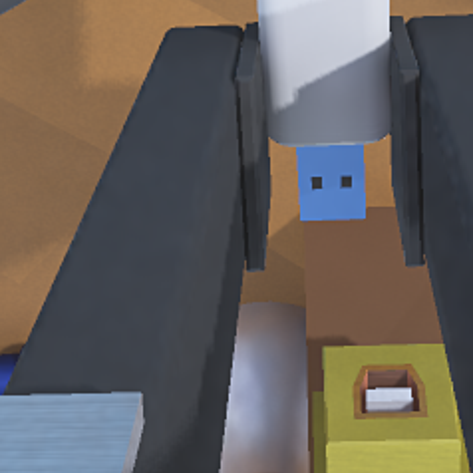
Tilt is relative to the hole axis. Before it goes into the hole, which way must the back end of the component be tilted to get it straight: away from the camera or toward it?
The back end must be tilted 8° toward the camera.
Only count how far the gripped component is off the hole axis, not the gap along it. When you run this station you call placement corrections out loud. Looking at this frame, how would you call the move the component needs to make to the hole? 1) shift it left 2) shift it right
2
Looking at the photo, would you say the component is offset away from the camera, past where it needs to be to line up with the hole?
No
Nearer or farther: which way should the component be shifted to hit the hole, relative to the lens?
Farther
